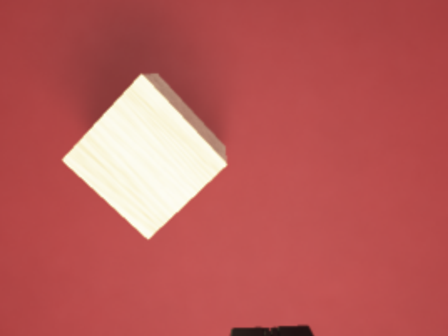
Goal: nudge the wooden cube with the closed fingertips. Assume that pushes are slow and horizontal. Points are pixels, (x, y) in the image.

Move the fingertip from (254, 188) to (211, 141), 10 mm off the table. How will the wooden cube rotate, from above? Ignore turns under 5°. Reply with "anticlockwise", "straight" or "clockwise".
anticlockwise
